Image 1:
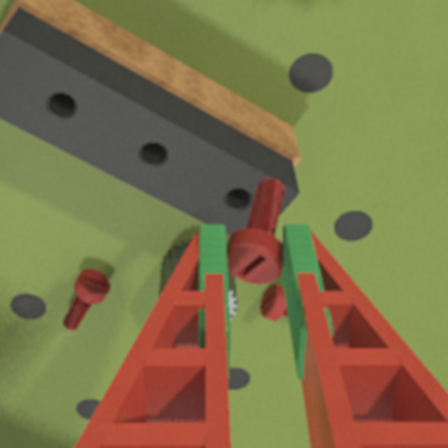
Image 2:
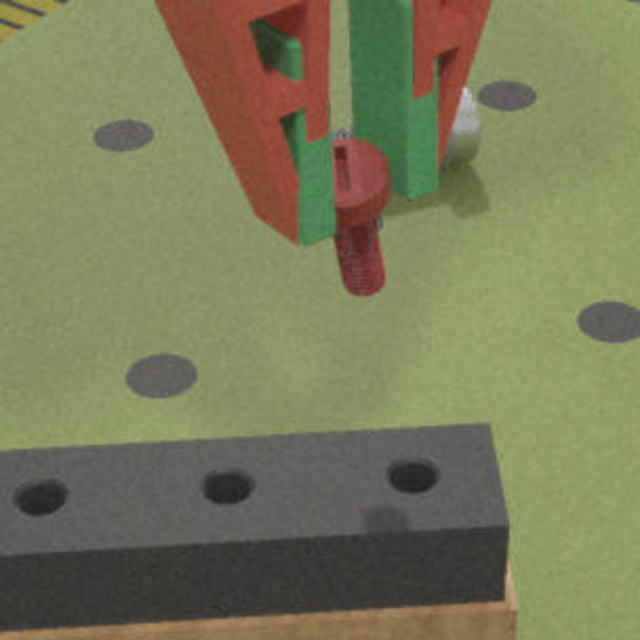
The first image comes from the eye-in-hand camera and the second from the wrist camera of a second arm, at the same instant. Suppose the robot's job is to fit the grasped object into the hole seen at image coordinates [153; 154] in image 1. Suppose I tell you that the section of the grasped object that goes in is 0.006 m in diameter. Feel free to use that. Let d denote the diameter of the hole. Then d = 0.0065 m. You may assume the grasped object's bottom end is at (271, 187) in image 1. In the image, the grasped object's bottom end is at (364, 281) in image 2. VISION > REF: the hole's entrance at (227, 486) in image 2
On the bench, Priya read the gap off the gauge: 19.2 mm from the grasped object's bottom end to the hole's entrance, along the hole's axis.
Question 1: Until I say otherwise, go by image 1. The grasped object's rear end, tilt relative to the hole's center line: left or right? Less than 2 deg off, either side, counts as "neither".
Left
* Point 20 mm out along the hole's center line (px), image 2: (217, 368)
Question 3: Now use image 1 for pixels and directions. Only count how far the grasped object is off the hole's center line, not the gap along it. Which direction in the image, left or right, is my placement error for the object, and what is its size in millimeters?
Right, 26.8 mm
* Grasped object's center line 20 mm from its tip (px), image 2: (344, 178)
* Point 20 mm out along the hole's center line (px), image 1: (147, 206)
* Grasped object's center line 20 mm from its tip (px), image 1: (253, 259)
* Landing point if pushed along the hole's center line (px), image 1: (264, 139)
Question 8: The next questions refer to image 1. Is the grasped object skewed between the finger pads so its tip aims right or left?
Right
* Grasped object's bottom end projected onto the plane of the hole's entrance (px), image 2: (366, 392)
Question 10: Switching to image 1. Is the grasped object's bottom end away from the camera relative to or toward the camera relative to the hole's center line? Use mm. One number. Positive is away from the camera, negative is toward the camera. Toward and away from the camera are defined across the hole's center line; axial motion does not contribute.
-3.9
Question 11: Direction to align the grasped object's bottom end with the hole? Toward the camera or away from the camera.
Away
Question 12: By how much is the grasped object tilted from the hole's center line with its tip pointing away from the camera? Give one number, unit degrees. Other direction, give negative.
-8
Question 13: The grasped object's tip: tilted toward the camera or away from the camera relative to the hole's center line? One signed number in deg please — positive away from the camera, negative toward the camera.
-8
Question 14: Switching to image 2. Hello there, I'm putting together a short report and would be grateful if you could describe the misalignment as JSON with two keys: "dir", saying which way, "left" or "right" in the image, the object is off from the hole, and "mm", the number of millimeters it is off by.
{"dir": "right", "mm": 19.8}
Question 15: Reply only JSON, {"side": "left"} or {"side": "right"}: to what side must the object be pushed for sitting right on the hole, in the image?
{"side": "left"}
